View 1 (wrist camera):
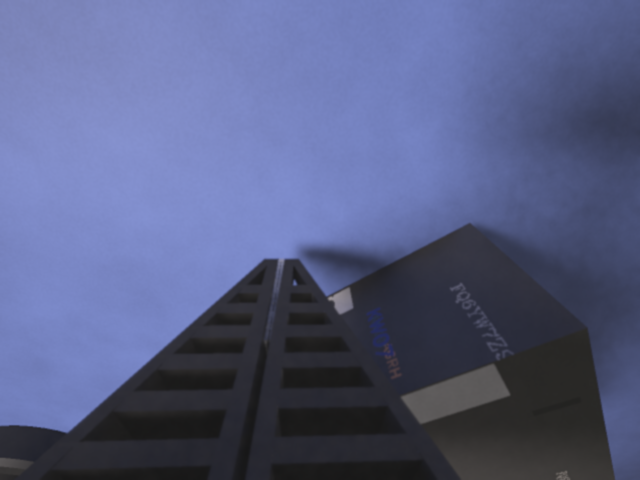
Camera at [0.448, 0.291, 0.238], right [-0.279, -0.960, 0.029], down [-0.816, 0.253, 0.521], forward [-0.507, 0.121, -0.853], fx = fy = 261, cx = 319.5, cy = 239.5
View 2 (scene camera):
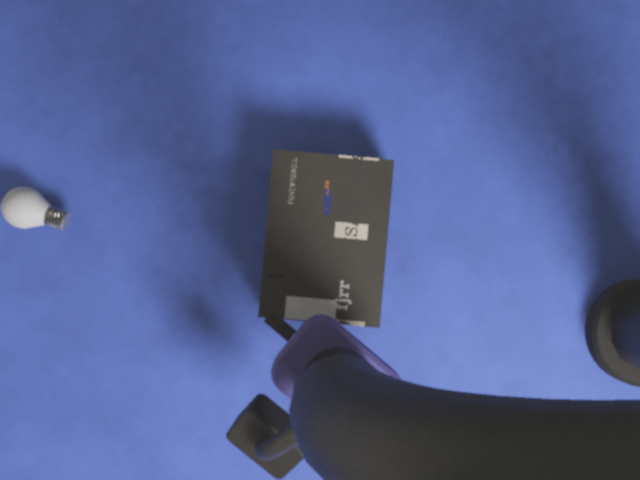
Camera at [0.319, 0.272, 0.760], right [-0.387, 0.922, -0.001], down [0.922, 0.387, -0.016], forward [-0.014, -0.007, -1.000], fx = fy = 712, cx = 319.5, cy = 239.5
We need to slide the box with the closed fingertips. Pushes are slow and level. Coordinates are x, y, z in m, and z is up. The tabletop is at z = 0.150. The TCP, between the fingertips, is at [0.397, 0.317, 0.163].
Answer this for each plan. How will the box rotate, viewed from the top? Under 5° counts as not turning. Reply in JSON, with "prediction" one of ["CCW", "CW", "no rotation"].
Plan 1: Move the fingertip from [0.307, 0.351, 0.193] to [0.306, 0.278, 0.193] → {"prediction": "no rotation"}
